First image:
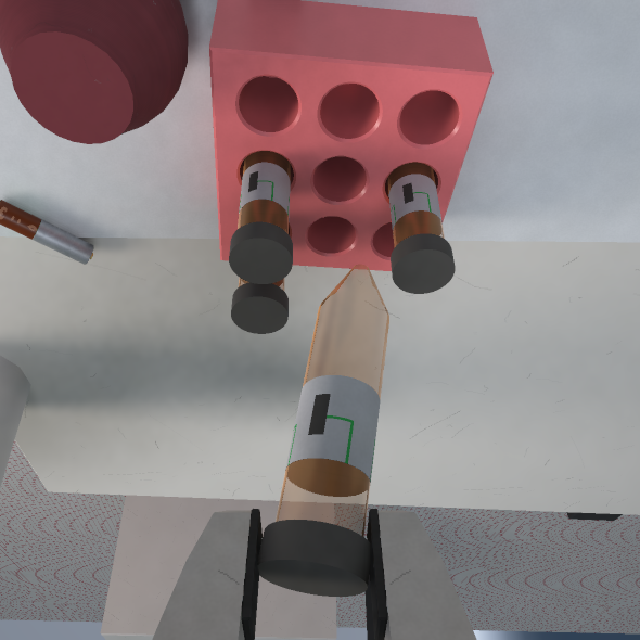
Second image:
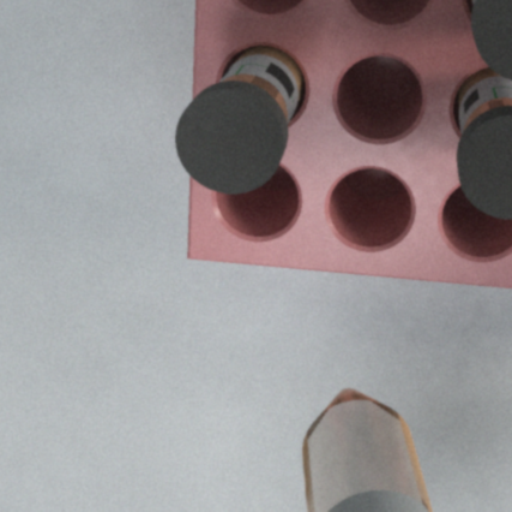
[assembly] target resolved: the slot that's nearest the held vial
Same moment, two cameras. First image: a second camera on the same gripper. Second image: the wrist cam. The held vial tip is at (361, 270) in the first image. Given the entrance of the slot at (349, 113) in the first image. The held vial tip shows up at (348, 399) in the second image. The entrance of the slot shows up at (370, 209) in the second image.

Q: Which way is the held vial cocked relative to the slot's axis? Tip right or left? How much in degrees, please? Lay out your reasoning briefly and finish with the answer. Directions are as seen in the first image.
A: Tip at (361, 270)
50 mm back along its center line: (333, 440)
If it were straight, that would be at (371, 442)
The difference has a component of 37.2 px left
At about 4.74 px/mm, that's 37.2 / 4.74 = 7.8 mm
Its rear end leans asin(7.8 / 50) = 9° that way, so its tip points right
Final answer: 9 degrees right
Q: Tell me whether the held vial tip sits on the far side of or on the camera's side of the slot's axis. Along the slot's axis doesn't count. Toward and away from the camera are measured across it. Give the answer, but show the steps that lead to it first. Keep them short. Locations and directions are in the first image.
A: The first image: tip at (361, 270), slot at (349, 113)
The second image: tip at (348, 399), slot at (370, 209)
Let g be the gap along the axis, d the offset away from the first image's camera, and s the offset to the right in the first image
s ≈ 0.7 mm
In the first image it looks 36.7 mm out along the axis: 0.53 g + 0.85 d = 36.7
In the second image it looks 32.2 mm out along the axis: 0.34 g - 0.91 d + 0.22 s = 32.2
Solving: g = 78.6 mm, d = -5.8 mm
Final answer: Camera's side
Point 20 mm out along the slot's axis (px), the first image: (351, 150)
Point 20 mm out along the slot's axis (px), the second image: (365, 240)
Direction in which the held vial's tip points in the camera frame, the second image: [-0.12, -0.28, 0.95]
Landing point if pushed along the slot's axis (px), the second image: (369, 232)
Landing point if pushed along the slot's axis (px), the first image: (350, 97)
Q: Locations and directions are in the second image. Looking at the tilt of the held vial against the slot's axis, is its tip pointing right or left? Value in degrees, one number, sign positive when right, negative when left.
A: -9
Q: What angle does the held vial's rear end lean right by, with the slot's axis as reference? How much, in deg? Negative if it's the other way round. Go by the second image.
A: 9
